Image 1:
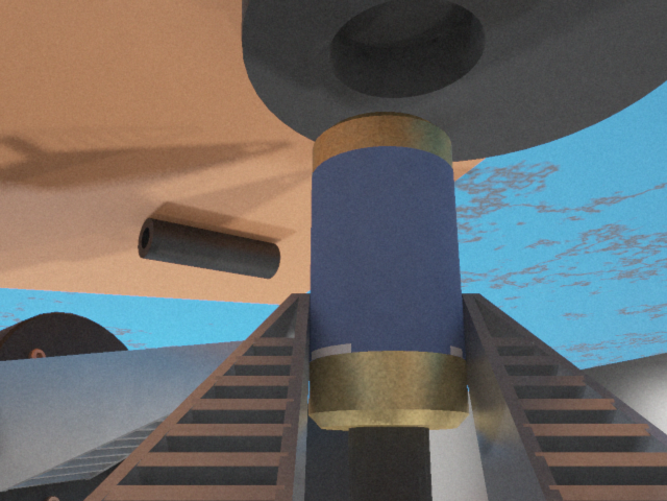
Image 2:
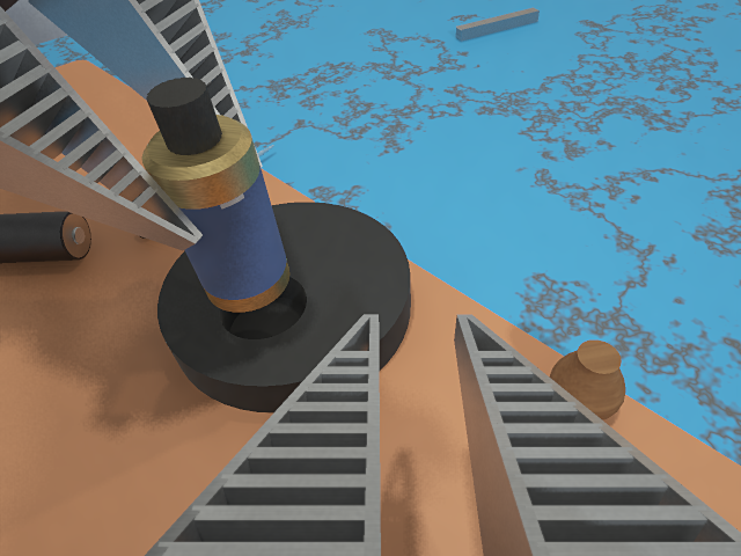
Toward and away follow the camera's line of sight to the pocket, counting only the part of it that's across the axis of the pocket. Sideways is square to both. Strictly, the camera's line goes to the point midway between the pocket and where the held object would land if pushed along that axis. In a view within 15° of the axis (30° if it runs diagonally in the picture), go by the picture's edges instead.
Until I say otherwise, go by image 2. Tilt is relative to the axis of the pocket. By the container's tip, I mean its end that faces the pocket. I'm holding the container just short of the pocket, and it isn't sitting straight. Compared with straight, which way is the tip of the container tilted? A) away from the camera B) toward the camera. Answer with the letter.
A
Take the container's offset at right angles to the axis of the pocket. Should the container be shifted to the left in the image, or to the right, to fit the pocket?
It should be shifted to the right.
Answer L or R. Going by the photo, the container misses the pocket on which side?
L
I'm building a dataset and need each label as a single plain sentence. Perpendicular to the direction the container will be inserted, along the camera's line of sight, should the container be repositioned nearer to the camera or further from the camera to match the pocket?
It should be repositioned further from the camera.
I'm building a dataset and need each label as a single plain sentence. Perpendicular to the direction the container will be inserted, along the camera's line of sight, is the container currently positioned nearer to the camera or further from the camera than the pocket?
It is positioned nearer to the camera.
